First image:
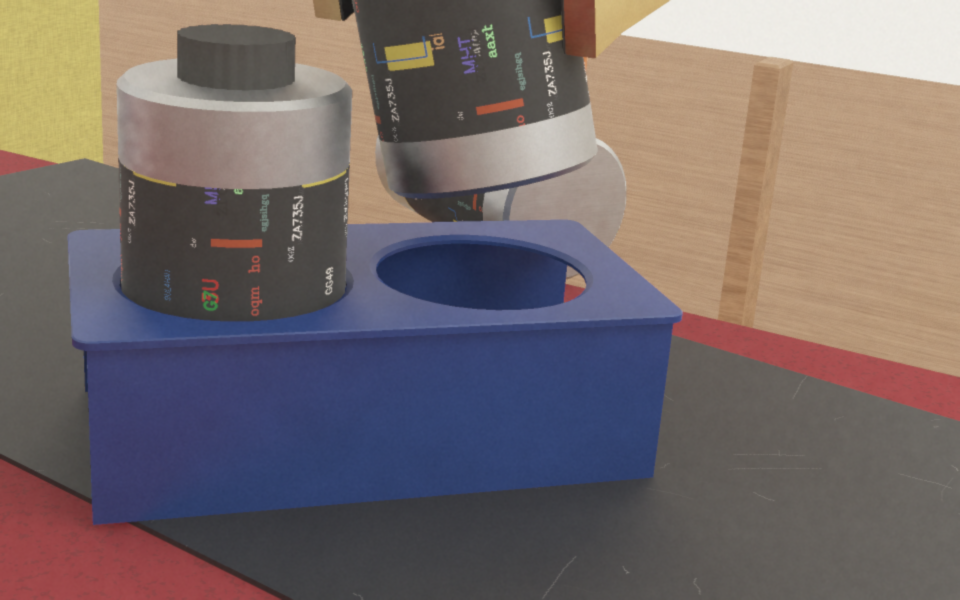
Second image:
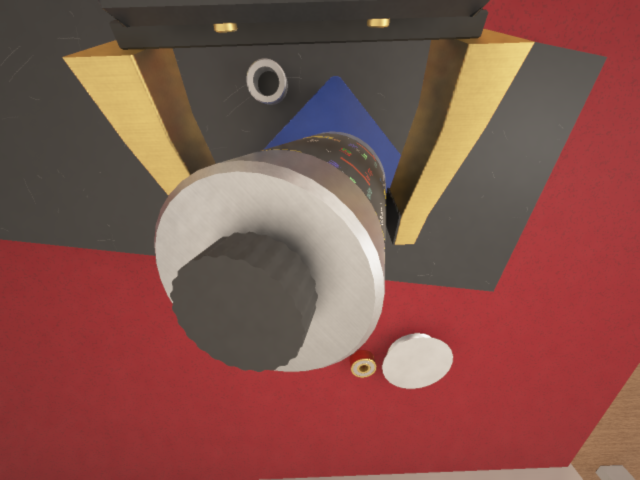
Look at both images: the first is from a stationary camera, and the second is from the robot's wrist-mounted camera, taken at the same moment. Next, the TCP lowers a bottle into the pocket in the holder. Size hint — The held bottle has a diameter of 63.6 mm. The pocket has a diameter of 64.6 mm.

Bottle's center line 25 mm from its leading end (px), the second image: (325, 197)
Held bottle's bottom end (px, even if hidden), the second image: (333, 186)
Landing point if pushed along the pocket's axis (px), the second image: (329, 176)
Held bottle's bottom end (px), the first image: (493, 174)
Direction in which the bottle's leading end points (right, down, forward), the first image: [0.17, 0.95, 0.25]
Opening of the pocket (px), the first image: (481, 269)
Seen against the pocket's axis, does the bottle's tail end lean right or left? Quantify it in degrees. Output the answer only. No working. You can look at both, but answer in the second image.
15° left
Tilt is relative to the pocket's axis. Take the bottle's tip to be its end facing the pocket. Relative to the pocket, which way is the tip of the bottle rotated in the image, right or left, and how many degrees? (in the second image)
Right, 15 degrees
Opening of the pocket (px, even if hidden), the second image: (329, 182)
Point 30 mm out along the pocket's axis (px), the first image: (488, 174)
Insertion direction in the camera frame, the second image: [-0.04, -0.41, 0.91]
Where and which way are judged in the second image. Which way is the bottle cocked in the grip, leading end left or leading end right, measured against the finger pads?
Right
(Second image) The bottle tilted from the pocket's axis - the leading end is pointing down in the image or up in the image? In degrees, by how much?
1° up
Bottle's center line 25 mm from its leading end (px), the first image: (479, 91)
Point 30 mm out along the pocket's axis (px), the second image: (333, 192)
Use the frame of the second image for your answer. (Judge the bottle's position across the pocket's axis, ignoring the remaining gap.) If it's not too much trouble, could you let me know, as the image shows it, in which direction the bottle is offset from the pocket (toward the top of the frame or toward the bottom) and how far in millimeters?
Toward the top of the frame, 3.8 mm
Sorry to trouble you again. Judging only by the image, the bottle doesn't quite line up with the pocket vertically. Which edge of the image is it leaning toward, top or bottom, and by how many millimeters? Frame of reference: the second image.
Top, 3.8 mm
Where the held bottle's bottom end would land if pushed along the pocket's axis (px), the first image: (486, 266)
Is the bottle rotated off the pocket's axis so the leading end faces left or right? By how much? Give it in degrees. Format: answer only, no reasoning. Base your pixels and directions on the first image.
14° right
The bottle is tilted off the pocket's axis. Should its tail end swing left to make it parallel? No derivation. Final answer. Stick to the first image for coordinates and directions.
No
